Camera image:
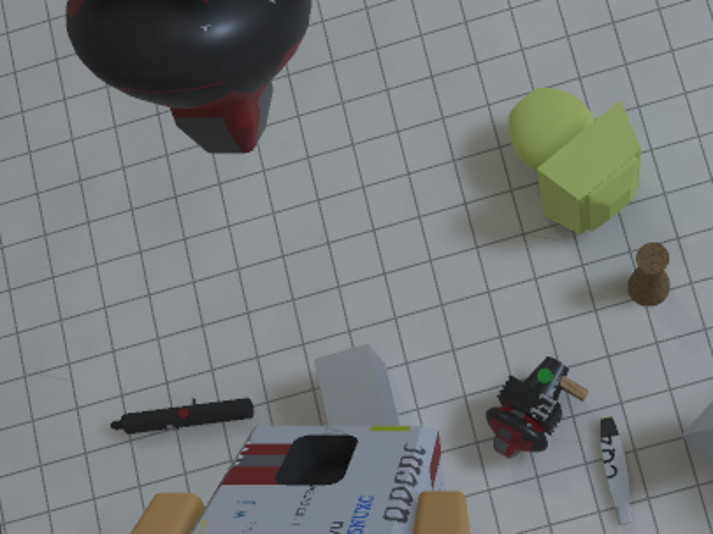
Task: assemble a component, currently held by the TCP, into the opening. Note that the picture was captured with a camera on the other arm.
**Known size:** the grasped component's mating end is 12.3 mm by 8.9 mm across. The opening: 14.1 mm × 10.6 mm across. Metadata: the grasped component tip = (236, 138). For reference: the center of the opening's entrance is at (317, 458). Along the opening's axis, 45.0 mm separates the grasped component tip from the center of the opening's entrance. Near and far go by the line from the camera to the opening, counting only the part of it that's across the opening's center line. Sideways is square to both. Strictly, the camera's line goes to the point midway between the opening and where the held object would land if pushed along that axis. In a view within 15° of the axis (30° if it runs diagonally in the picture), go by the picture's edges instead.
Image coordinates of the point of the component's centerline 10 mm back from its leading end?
(207, 45)

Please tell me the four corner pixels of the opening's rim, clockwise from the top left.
(296, 434), (360, 434), (341, 485), (270, 485)

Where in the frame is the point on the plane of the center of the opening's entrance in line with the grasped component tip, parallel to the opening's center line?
(314, 449)

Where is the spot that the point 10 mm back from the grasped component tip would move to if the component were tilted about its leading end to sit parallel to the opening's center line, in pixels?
(212, 41)

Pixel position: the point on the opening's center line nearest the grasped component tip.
(239, 143)

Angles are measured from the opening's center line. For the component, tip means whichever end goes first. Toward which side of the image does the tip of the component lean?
Right

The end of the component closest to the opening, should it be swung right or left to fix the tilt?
It should be swung left.

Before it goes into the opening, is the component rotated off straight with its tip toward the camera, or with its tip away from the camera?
It's rotated with its tip away from the camera.

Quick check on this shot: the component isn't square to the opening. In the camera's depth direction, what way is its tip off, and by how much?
Away from the camera, 11°

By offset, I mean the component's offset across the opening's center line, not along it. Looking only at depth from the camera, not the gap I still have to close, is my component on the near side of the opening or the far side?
It's on the far side.

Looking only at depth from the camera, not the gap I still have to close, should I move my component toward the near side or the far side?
Toward the near side.

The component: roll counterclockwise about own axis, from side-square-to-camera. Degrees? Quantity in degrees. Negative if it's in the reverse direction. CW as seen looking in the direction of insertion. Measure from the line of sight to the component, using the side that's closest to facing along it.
-22

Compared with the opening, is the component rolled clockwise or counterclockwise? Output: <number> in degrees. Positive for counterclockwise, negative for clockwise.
1
